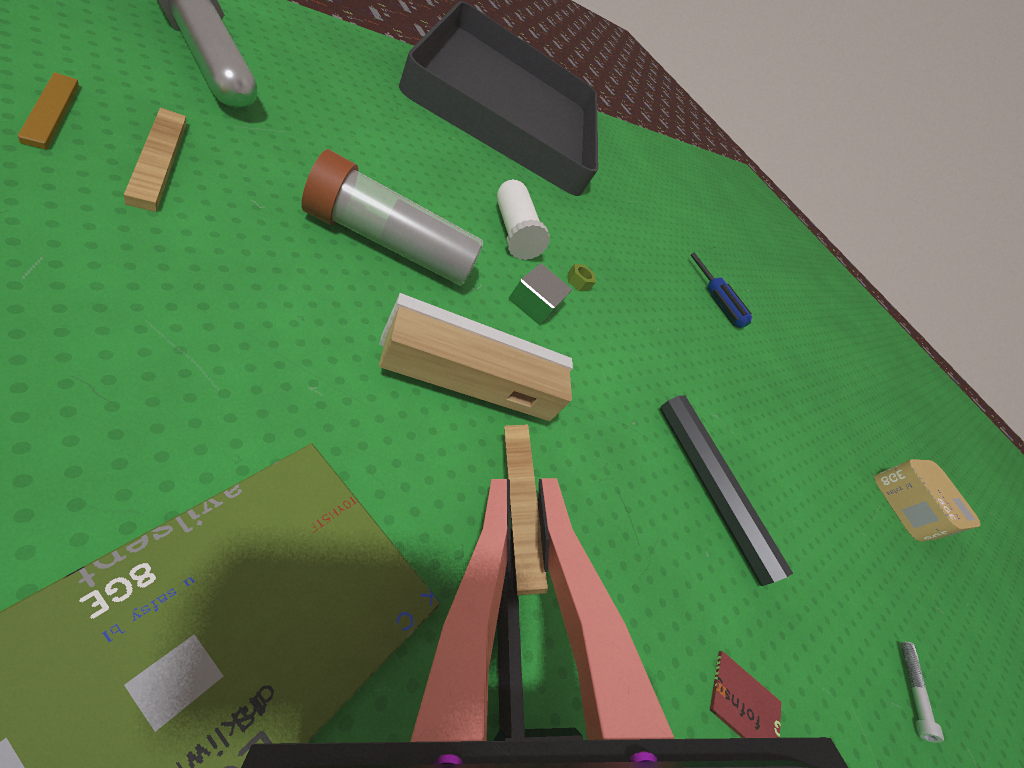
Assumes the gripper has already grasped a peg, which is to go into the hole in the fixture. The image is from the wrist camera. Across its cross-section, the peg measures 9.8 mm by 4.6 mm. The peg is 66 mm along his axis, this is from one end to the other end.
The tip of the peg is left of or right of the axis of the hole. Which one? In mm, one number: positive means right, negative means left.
-3
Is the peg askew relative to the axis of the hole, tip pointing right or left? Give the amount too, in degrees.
left, 5°
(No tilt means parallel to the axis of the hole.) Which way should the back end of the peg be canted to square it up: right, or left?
It should be canted left.
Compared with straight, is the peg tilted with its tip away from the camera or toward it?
It's tilted with its tip away from the camera.
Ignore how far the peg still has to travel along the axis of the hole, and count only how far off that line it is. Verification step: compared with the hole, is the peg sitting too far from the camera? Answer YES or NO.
YES
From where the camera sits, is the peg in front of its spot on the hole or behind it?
behind
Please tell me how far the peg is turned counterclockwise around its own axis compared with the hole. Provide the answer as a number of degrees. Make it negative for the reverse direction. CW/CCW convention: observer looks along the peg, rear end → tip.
27
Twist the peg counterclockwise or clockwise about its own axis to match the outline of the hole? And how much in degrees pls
clockwise, 27°
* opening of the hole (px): (522, 399)
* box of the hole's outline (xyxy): [507, 391, 537, 406]
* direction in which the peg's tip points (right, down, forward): [-0.07, -0.75, 0.66]
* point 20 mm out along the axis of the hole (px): (522, 438)
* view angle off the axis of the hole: 53°
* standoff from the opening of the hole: 13 mm
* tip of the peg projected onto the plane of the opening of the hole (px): (516, 404)
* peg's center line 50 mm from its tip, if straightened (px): (515, 546)
